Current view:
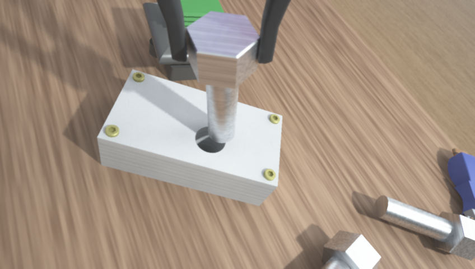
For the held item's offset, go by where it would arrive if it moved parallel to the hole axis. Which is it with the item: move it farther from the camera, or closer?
Move it closer to the camera, 4 mm.
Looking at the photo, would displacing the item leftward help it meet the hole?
Yes
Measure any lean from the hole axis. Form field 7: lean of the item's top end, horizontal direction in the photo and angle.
Left, 13°
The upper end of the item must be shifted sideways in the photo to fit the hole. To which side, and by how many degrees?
Right, 13°
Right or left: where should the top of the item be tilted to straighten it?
right
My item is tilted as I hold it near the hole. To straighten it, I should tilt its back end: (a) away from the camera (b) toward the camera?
a
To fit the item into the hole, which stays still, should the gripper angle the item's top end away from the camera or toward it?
Angle the top end 4 degrees away from the camera.
